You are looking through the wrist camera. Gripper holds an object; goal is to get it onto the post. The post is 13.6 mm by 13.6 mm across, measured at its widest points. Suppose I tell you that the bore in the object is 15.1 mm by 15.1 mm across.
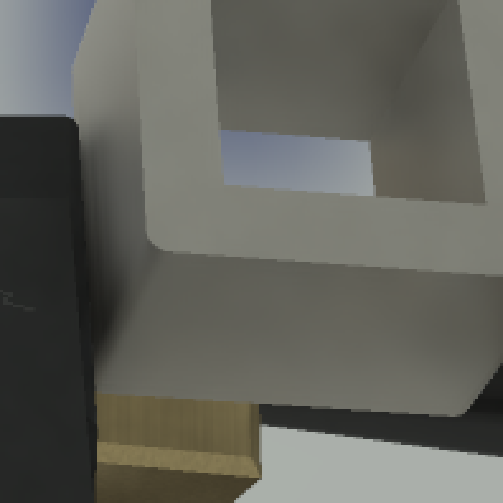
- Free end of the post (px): (173, 372)
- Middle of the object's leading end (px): (264, 233)
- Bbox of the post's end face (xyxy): [95, 288, 251, 457]
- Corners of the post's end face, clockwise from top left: (95, 288), (247, 305), (251, 457), (95, 441)
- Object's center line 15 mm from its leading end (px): (331, 106)
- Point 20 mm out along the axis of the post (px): (267, 270)
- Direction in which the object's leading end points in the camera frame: [-0.16, 0.52, 0.84]
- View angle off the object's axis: 34°
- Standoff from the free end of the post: 23.1 mm
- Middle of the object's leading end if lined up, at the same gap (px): (284, 252)
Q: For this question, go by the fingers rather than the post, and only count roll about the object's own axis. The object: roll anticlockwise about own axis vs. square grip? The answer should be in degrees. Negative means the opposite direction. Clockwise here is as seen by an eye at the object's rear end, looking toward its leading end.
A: 1
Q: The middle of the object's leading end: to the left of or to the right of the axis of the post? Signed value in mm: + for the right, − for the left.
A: -1.3
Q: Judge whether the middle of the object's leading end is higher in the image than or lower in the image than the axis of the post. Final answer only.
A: Higher
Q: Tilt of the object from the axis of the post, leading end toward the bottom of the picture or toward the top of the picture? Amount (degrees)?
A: Down, 7°
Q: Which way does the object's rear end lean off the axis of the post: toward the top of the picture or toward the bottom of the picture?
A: Up
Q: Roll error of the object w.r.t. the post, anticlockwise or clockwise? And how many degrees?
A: 0°
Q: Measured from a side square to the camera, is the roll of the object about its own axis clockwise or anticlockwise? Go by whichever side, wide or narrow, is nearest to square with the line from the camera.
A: Anticlockwise
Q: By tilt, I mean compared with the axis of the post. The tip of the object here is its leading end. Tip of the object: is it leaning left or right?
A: Right.
